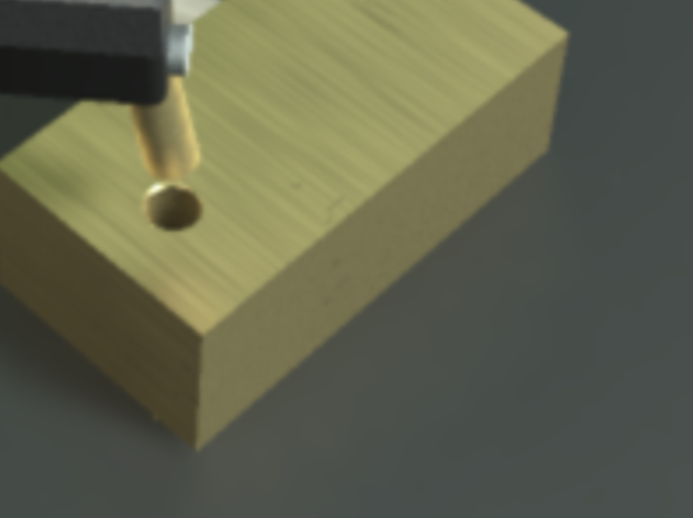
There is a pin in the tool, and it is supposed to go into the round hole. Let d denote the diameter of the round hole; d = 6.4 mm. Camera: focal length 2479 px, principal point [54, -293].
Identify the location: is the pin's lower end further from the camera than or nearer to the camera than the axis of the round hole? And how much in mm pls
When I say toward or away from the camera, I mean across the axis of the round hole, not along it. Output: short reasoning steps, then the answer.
Tip at [172, 161], round hole at [172, 207]
Gap along the axis ≈ 9.9 mm
Pushed straight in, it lands at [170, 221]
Its miss has a component of 14.2 px nearer to the camera
Scale that way ≈ 7.14 px/mm
Offset = 14.2 / 7.14 = 2.0 mm
Final answer: Nearer, 2.0 mm

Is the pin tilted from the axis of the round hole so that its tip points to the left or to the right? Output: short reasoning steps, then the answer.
Tip at [172, 161]
10 mm back along its center line: [155, 98]
If it were straight, that would be at [175, 97]
The difference has a component of 19.2 px to the left
At about 9.57 px/mm, that's 19.2 / 9.57 = 2.0 mm
Its top leans asin(2.0 / 10) = 12° that way, so its tip points to the right
Final answer: Right

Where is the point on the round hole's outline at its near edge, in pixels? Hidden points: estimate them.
[172, 230]

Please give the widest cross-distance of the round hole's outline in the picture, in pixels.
58 px

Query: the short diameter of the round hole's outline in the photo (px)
45 px

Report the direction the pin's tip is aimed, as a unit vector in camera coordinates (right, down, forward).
[0.21, 0.77, 0.61]

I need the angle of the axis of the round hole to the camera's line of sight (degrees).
40°

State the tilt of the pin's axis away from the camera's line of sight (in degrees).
42°

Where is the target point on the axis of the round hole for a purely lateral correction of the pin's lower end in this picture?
[175, 147]

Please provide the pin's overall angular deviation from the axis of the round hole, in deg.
12°
